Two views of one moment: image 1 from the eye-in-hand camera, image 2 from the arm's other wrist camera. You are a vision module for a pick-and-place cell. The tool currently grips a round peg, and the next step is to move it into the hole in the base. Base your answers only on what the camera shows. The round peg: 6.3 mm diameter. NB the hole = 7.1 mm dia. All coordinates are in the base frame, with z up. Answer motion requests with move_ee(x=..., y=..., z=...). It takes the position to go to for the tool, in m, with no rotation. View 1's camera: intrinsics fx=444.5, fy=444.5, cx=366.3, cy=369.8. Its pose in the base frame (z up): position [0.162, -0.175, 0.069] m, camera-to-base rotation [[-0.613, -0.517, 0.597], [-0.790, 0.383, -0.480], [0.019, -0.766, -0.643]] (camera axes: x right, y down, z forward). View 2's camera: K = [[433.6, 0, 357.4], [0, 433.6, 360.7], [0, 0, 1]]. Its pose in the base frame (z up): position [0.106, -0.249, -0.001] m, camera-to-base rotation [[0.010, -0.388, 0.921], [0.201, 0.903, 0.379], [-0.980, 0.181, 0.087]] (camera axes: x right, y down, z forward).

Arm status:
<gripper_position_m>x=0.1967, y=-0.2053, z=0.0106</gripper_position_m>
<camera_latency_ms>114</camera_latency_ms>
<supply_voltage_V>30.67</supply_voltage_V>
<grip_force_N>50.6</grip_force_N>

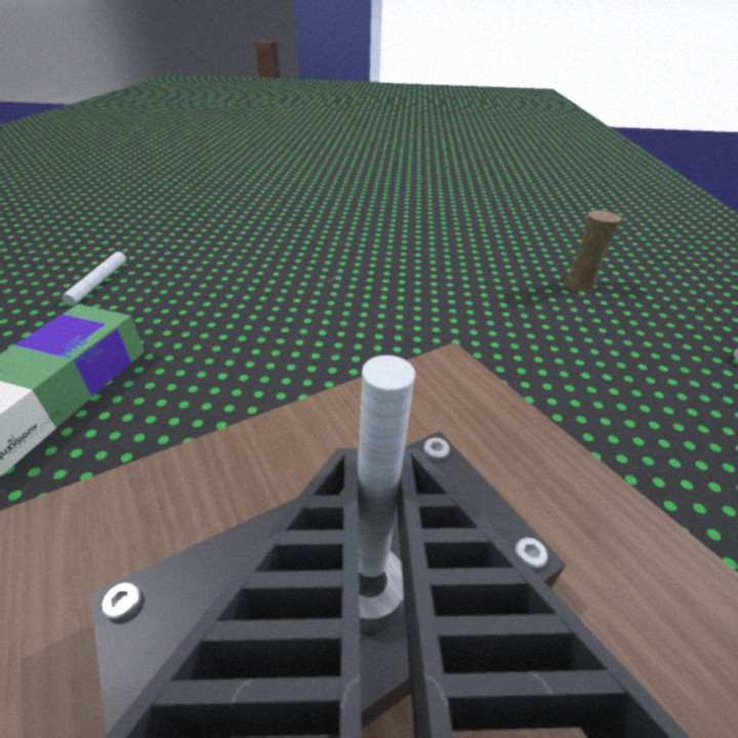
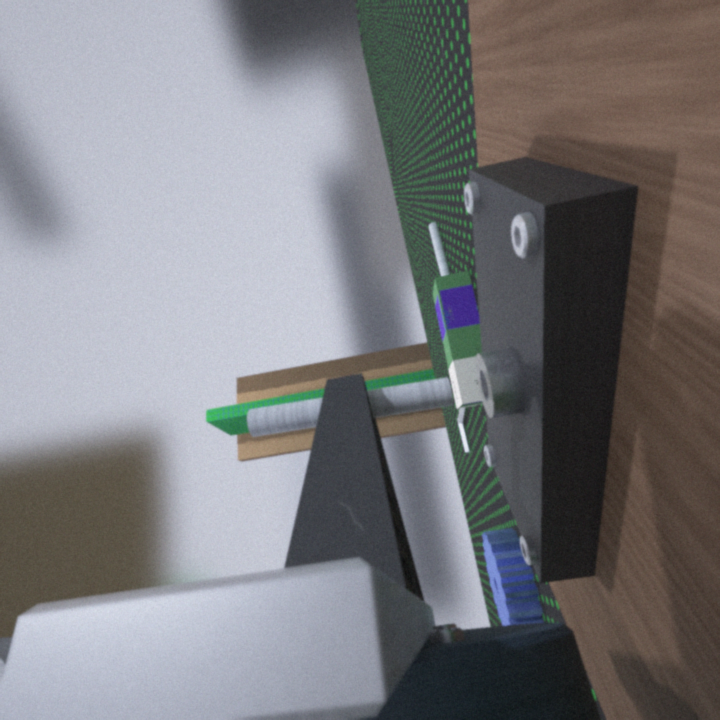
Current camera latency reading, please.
114 ms
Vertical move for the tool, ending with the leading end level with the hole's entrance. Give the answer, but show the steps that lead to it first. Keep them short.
Now at x=0.1967, y=-0.2053, z=0.0106
Move by x=0.0000, y=0.0000, z=-0.0077
x: 0.1967 + 0.0000 = 0.1967
y: -0.2053 + 0.0000 = -0.2053
z: 0.0106 - 0.0077 = 0.0029
Answer: move_ee(x=0.1967, y=-0.2053, z=0.0029)
